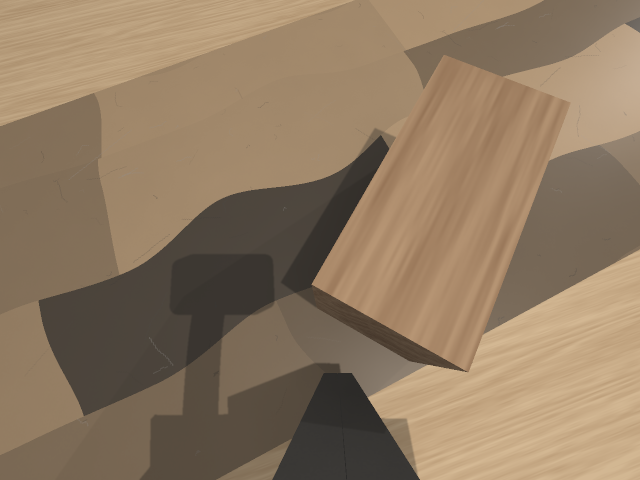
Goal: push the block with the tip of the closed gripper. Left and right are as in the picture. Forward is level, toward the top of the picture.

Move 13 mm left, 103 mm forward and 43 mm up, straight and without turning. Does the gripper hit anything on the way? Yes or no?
Yes

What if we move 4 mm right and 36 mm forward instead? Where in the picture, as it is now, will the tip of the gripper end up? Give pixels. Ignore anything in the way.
(344, 297)
